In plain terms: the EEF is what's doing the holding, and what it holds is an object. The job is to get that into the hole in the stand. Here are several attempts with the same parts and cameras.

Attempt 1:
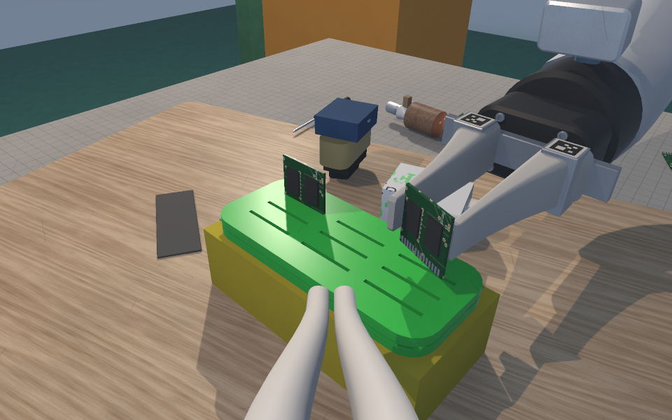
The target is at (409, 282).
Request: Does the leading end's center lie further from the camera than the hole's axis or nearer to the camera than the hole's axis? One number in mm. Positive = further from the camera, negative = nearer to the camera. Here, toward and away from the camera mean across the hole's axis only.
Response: 6.3

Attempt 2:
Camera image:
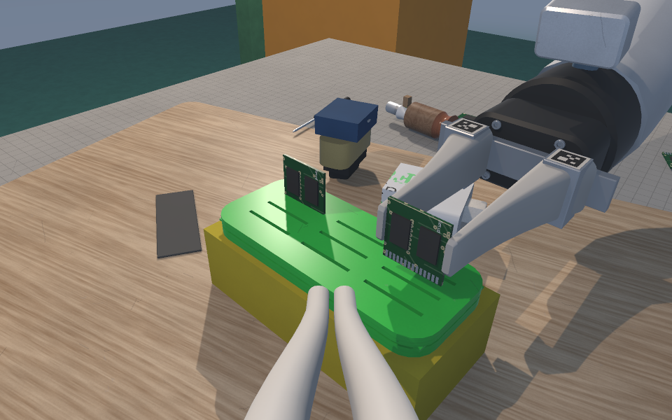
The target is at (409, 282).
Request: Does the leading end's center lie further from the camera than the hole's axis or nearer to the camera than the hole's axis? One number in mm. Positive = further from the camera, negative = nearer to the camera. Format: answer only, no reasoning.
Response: 0.0

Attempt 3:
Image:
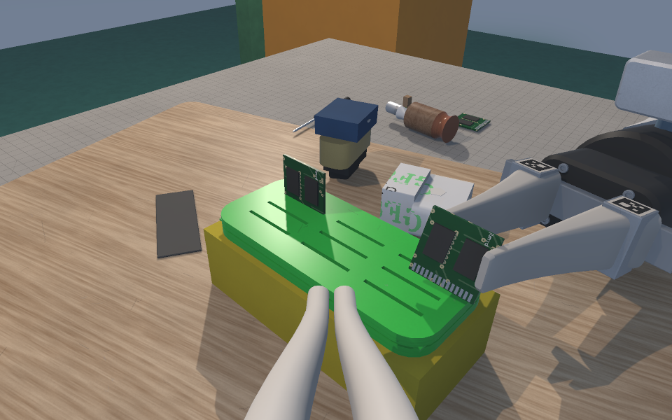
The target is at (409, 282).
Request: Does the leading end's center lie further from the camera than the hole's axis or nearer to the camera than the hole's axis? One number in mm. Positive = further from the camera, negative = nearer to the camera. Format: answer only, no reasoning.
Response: -5.8

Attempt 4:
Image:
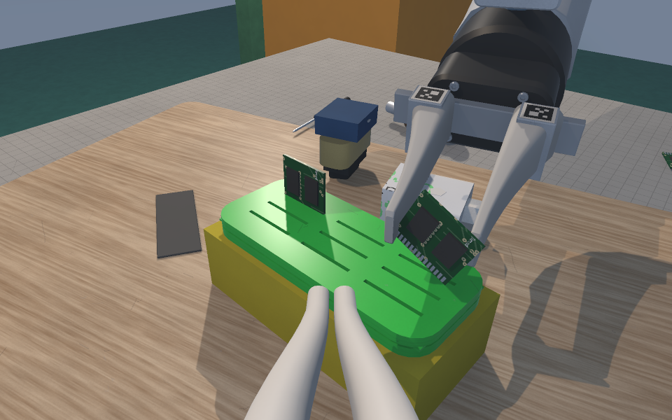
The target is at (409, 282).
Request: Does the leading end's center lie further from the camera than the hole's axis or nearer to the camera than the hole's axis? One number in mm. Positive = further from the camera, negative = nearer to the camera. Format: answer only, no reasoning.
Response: -2.5

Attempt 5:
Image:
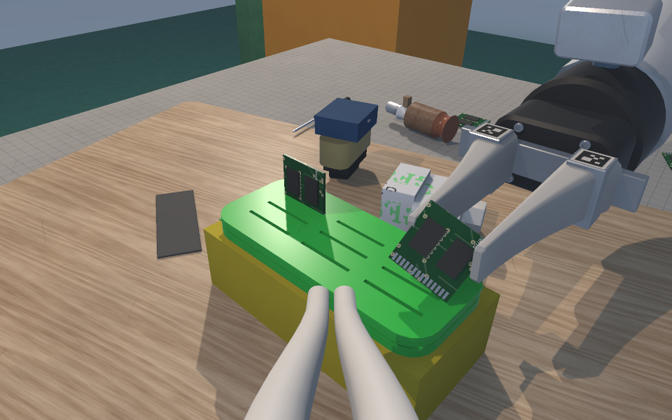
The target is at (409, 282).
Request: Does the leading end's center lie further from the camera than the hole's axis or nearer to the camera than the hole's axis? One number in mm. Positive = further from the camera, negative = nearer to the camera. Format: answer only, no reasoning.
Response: -5.4

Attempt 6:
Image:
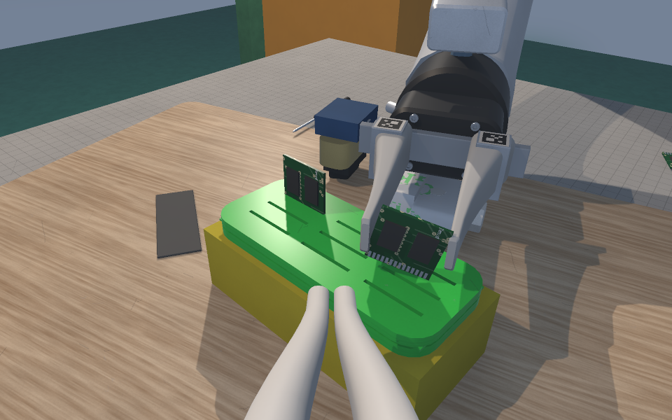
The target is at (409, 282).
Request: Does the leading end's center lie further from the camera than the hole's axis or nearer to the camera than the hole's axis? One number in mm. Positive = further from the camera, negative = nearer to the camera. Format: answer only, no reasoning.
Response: 4.4

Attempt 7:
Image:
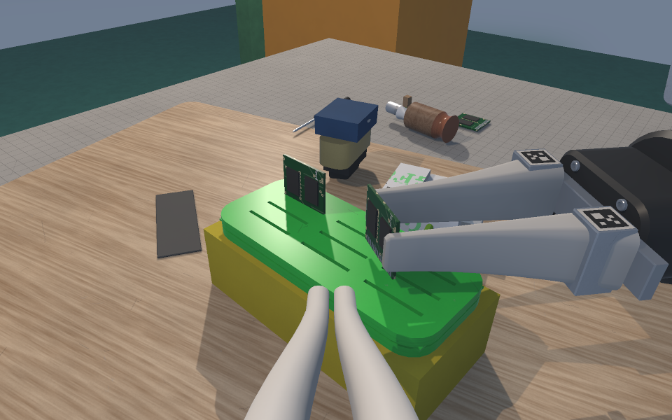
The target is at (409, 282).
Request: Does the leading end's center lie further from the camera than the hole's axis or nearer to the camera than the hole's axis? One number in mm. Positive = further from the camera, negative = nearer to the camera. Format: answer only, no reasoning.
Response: 8.2

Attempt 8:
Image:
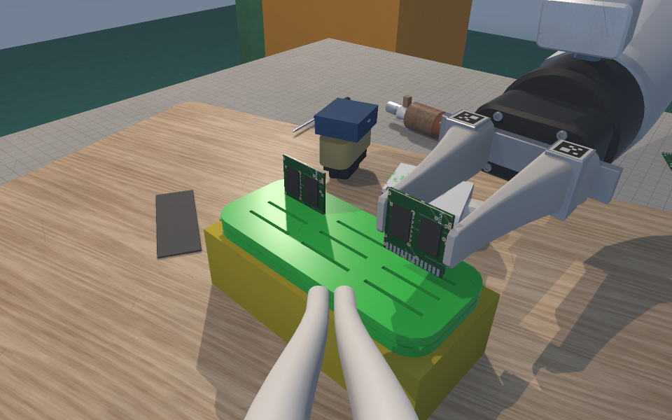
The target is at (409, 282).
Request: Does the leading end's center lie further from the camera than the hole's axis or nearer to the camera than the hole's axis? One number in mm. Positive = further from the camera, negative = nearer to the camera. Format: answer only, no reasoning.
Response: 0.1
